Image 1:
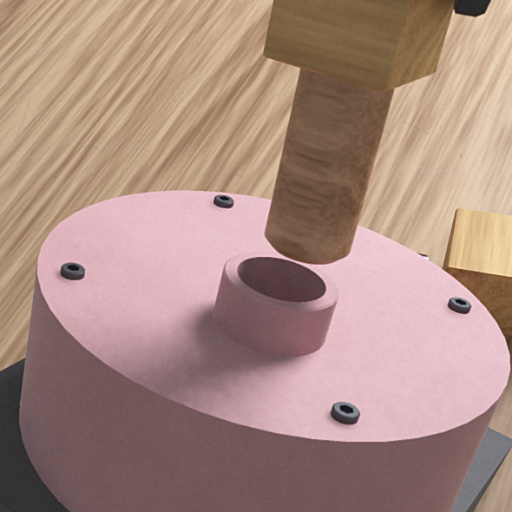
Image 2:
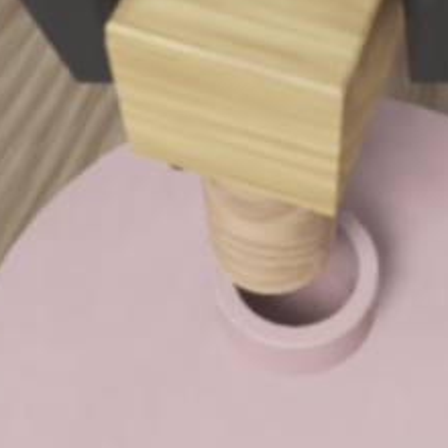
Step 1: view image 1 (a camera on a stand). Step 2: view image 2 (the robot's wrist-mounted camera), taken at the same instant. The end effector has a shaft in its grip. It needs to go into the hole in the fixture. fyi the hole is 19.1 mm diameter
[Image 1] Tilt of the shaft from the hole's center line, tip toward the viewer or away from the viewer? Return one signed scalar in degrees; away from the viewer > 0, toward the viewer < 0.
-1
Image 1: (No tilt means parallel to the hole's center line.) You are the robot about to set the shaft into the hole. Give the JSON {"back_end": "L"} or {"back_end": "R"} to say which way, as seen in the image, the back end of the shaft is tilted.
{"back_end": "L"}
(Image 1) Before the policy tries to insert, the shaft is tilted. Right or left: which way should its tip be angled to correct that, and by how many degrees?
Left, 2 degrees
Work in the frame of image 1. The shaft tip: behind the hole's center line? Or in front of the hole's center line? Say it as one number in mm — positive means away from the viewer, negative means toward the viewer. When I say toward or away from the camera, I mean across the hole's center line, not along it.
-0.5
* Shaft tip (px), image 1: (305, 248)
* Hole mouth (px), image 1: (281, 278)
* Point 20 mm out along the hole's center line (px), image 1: (305, 191)
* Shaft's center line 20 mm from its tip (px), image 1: (328, 156)
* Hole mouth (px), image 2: (295, 266)
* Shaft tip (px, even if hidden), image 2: (271, 240)
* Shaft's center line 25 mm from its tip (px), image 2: (269, 153)
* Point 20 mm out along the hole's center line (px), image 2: (290, 202)
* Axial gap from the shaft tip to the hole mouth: 8.2 mm
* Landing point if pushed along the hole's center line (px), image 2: (274, 265)
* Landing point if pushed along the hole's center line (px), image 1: (295, 283)
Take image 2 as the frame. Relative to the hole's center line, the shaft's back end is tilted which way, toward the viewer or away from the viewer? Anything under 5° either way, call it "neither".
neither
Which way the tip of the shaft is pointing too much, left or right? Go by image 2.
It points too much to the left.
